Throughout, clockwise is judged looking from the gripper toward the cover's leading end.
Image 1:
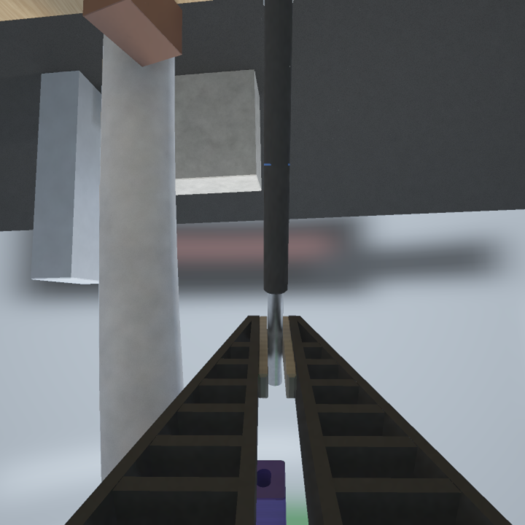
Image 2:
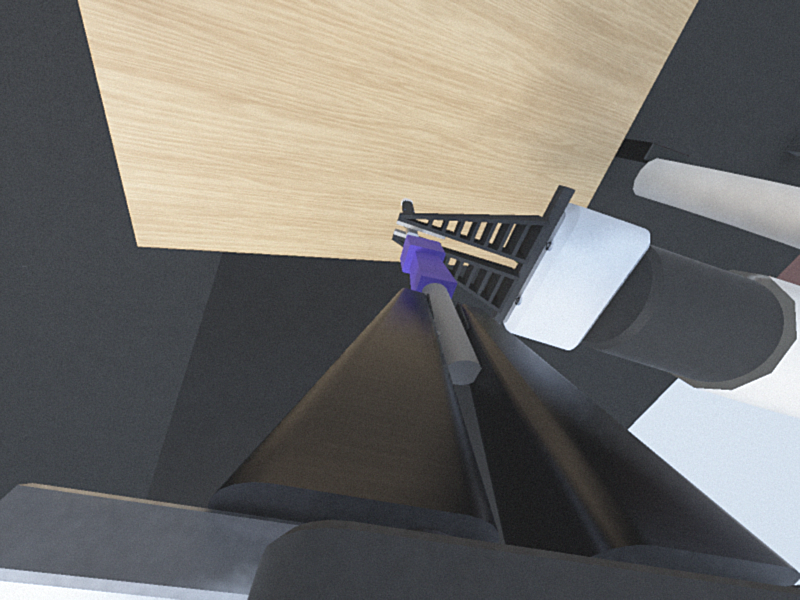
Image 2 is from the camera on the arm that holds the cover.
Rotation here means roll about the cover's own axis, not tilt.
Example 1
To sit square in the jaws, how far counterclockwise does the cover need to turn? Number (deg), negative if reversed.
-2.1
